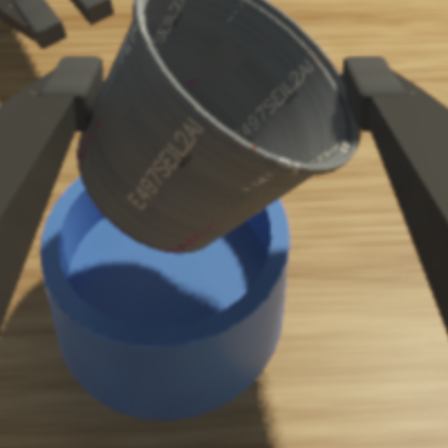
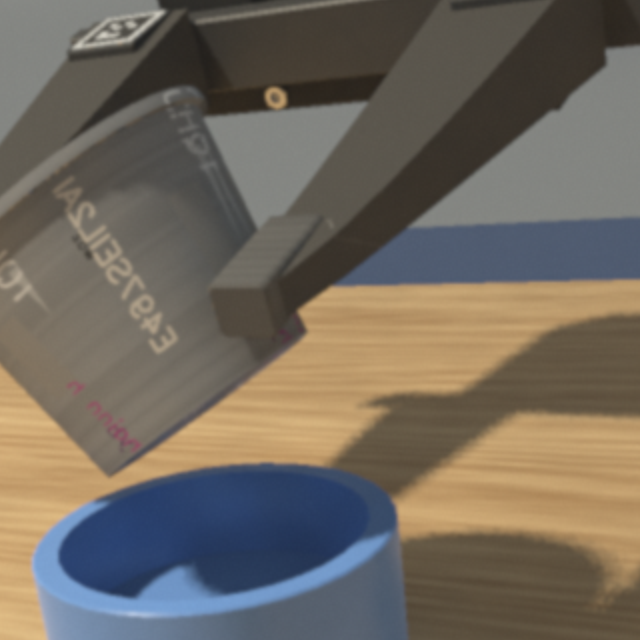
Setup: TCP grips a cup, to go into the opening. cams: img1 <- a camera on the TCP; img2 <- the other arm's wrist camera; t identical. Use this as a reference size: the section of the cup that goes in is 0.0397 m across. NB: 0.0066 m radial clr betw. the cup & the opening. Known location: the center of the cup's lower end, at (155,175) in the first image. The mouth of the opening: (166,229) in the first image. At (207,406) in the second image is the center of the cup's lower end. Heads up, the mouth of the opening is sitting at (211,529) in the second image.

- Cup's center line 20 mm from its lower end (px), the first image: (201,121)
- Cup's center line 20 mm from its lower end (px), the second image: (136,304)
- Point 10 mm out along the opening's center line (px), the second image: (203,474)
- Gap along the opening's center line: 21.2 mm
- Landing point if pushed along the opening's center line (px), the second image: (224,525)
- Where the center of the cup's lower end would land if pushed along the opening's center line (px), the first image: (160,236)
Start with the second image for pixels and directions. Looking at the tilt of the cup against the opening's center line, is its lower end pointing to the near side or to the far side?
Near side
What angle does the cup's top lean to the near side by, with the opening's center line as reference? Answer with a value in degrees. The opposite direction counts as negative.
-20
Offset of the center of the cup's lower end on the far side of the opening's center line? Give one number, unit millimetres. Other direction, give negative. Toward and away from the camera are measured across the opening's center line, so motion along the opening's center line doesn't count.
1.1
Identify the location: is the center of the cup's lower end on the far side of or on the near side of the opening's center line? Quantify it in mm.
1.1 mm to the far side
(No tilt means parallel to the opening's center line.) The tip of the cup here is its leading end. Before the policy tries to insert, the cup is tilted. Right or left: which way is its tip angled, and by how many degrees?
Right, 27 degrees
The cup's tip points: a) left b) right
b
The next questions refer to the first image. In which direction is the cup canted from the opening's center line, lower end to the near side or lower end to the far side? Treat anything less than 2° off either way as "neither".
Far side
